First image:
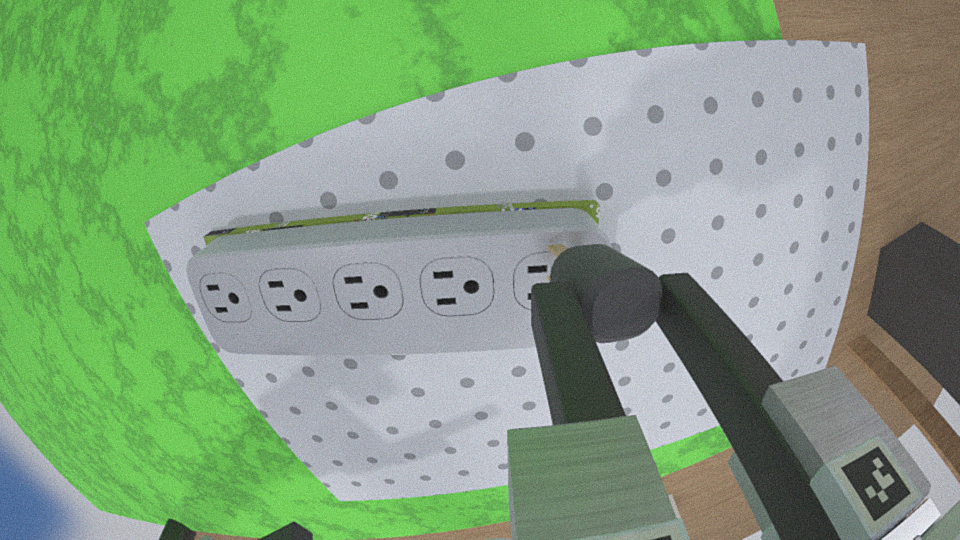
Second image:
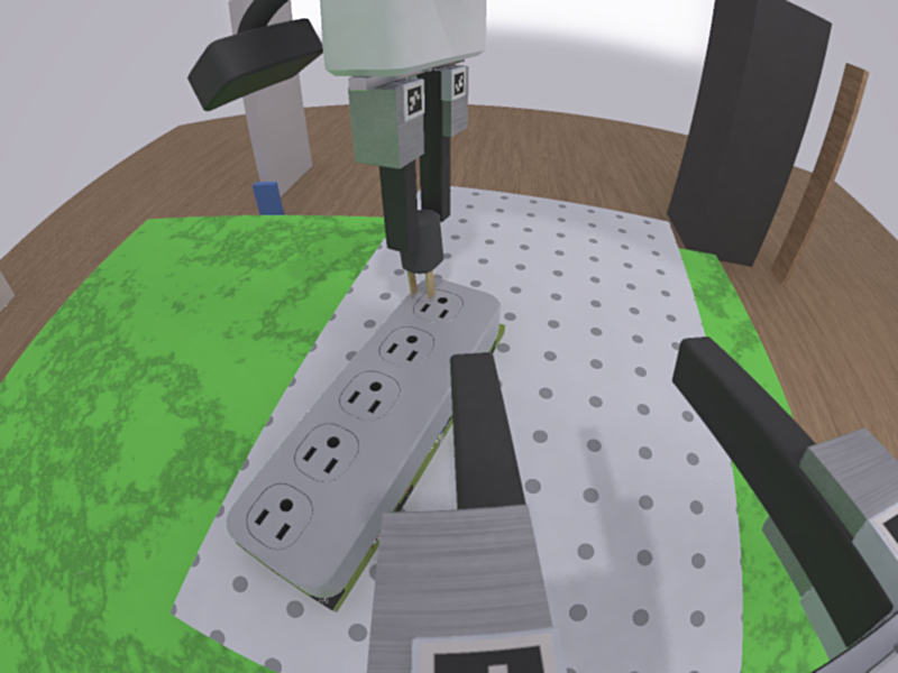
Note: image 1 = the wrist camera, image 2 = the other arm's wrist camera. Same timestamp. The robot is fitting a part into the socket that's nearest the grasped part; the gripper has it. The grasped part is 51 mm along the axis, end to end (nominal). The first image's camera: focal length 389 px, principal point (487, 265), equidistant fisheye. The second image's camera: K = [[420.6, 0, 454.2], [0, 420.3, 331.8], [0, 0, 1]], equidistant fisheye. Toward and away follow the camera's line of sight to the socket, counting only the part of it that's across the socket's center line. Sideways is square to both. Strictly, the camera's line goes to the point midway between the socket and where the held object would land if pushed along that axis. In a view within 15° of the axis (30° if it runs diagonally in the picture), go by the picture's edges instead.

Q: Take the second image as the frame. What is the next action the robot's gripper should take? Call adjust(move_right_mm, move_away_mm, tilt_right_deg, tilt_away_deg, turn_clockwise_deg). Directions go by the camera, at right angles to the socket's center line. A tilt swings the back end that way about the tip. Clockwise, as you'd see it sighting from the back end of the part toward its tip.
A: adjust(6.8, -10.8, 4, -11, 0)

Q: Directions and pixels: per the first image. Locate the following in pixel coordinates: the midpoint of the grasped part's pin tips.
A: (566, 260)

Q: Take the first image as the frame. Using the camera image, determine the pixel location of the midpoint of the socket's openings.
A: (549, 282)

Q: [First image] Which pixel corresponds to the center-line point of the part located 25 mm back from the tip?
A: (591, 280)

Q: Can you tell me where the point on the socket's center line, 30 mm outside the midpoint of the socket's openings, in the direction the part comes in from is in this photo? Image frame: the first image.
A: (564, 323)

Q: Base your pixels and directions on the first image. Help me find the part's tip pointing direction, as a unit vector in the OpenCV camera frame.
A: [-0.16, -0.29, 0.95]

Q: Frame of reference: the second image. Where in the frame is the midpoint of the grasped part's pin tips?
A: (426, 291)

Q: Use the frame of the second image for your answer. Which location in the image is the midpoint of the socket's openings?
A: (438, 305)

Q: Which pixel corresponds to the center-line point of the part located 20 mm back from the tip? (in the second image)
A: (423, 262)

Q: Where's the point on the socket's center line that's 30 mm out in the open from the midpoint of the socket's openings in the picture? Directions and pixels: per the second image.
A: (437, 266)

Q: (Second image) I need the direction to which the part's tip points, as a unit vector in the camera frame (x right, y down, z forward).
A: [0.08, 0.83, 0.55]

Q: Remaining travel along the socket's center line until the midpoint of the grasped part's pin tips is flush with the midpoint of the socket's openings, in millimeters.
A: 3 mm

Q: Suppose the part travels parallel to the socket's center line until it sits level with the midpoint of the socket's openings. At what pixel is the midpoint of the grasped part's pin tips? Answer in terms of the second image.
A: (427, 295)

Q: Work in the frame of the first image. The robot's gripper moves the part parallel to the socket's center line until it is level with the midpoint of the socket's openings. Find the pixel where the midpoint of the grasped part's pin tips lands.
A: (565, 256)

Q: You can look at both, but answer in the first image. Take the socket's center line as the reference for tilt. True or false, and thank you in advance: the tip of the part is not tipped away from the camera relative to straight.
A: False
